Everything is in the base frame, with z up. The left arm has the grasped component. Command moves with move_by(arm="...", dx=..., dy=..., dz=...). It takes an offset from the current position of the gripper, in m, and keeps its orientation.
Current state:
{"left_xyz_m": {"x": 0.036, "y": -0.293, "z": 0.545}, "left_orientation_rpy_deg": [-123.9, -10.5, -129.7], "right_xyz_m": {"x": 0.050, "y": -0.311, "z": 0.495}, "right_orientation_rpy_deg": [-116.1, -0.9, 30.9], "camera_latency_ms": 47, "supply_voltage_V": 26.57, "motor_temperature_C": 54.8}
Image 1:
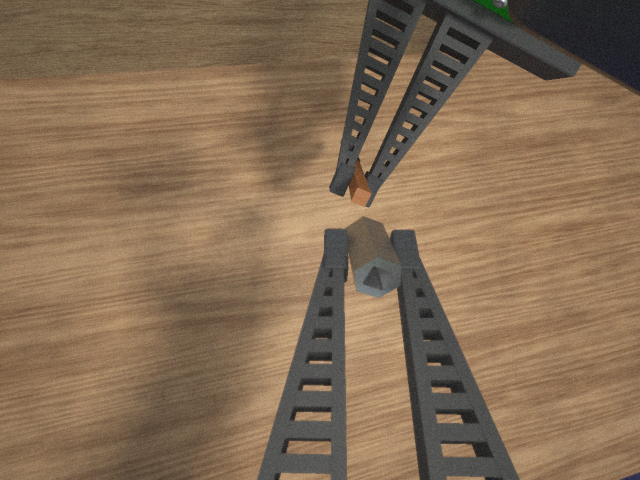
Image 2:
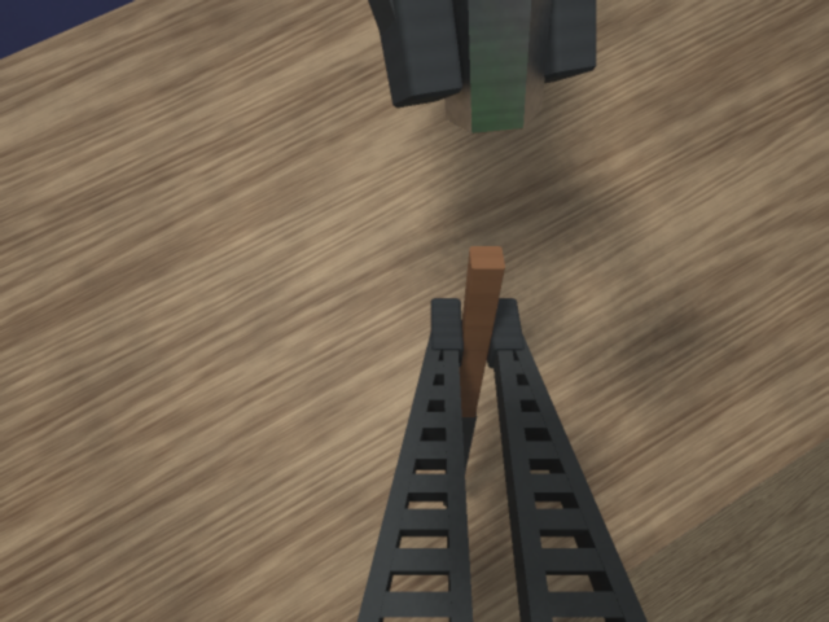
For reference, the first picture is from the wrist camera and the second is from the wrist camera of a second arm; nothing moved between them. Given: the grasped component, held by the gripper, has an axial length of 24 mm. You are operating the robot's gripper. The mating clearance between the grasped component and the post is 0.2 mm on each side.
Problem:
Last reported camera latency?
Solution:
47 ms
